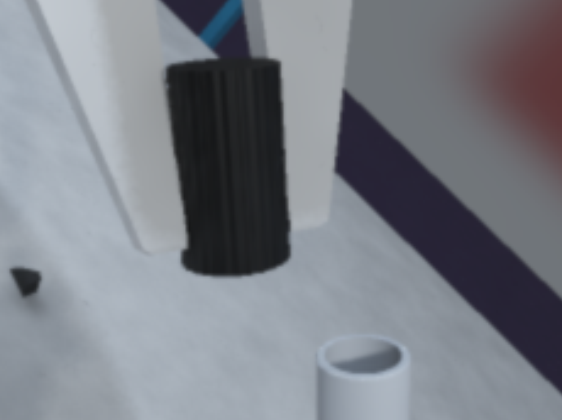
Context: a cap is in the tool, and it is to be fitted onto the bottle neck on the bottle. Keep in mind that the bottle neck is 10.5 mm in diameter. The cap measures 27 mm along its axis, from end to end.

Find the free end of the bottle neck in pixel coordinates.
(363, 354)

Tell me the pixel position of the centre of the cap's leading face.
(236, 258)

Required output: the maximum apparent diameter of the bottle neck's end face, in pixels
95 px

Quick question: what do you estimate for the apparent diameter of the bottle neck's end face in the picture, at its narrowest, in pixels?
45 px

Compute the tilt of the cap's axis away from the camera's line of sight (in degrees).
71°

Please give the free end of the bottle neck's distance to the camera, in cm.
10.2 cm

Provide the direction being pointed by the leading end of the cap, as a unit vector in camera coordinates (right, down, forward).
[0.04, 0.97, 0.23]

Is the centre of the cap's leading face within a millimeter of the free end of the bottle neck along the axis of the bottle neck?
Yes

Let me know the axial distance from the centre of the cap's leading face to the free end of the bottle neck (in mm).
0.6 mm

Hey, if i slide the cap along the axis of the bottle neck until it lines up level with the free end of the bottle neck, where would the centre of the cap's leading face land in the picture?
(236, 262)

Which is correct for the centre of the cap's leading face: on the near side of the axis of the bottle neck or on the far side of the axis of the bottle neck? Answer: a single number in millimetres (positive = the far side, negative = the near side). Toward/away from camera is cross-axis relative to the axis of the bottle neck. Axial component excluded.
28.2

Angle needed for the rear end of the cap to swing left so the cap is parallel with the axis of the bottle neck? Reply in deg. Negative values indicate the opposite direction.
-2

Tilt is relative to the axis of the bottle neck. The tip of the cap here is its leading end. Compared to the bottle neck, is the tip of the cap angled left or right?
Right.

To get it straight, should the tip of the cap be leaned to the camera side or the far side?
Lean it 3° to the far side.

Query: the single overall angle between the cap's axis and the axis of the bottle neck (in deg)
3°
